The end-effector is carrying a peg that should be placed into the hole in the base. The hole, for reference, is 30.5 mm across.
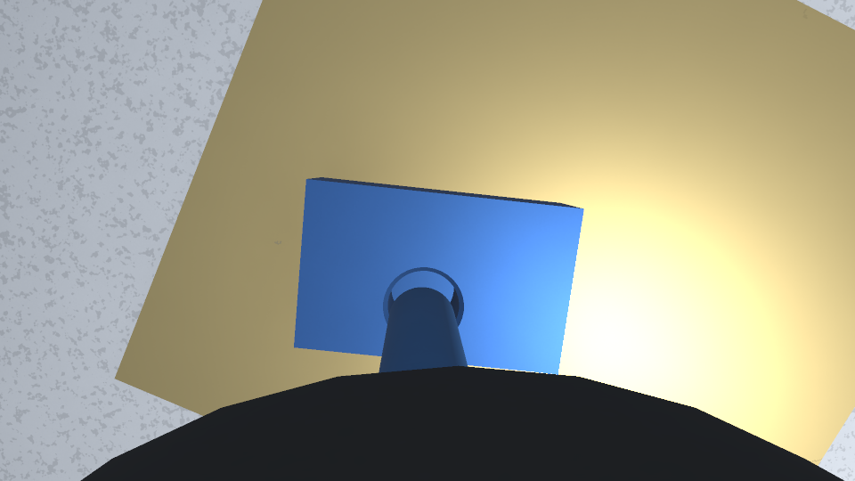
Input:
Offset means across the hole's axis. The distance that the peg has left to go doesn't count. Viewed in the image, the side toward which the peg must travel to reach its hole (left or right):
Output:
Right
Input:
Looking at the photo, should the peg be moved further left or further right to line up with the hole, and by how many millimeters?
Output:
Further right, 1 mm
